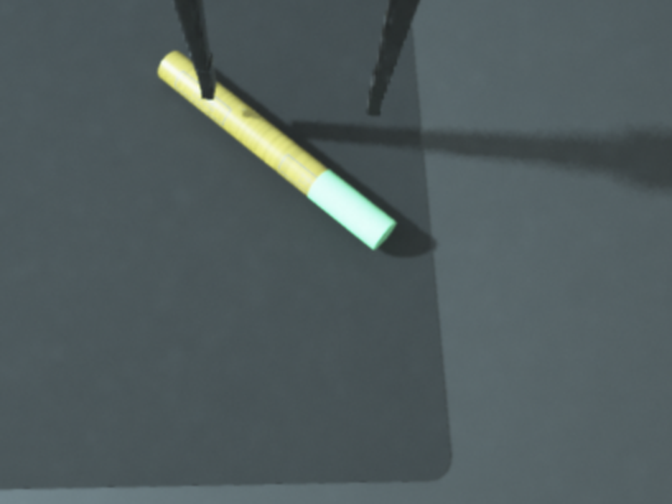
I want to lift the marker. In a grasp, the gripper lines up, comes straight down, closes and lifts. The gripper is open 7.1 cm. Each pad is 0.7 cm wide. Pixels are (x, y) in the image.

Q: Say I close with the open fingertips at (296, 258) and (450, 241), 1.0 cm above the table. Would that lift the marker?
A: No
